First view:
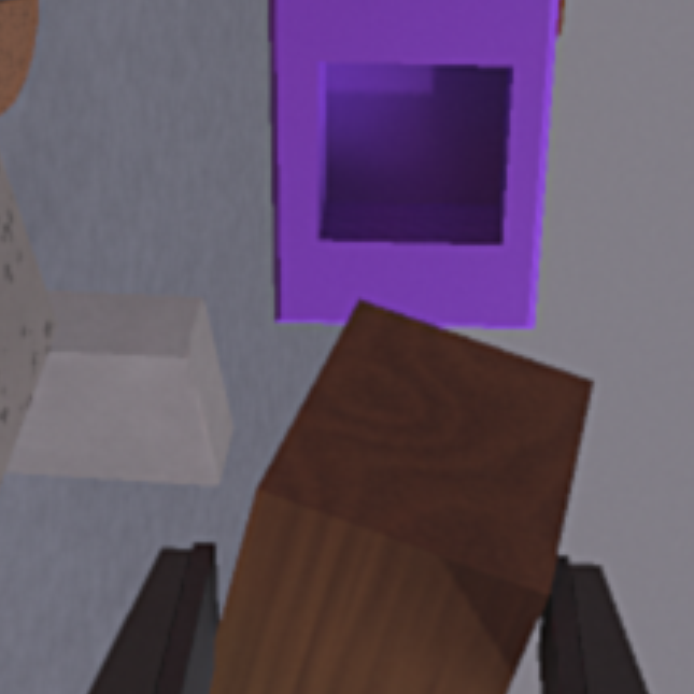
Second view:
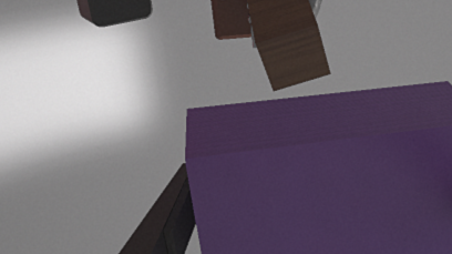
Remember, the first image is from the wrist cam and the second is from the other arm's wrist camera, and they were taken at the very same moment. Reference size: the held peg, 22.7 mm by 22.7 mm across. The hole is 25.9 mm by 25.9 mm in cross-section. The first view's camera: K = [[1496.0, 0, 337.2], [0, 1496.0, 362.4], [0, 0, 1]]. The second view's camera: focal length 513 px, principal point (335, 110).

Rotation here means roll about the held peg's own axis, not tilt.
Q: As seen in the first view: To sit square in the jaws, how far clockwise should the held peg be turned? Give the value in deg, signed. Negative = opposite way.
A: -14
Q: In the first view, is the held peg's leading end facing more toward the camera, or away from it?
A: Away
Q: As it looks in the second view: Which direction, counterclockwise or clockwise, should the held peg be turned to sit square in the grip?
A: Clockwise
